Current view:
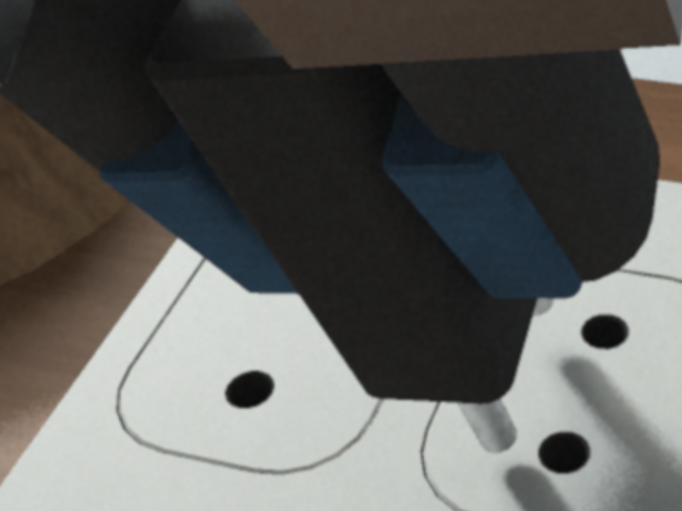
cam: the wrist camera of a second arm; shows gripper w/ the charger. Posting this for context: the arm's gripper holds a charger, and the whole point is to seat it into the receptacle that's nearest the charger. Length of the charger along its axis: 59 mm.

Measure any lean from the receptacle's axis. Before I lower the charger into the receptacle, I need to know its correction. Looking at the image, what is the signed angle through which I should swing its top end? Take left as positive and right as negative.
-12°

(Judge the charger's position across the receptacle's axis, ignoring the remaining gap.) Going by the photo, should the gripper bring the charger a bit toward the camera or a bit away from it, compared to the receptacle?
A bit toward the camera, 0.6 mm.

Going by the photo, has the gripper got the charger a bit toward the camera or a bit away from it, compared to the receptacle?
A bit away from the camera, 0.6 mm.

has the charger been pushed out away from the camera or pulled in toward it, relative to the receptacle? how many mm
pushed out away from the camera, 0.6 mm

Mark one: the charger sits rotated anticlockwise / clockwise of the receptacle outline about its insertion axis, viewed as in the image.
anticlockwise

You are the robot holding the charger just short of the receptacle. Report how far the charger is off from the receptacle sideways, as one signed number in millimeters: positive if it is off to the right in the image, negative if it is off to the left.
-7.5 mm

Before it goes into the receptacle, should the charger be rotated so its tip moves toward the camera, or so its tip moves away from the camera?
It should be rotated so its tip moves toward the camera.
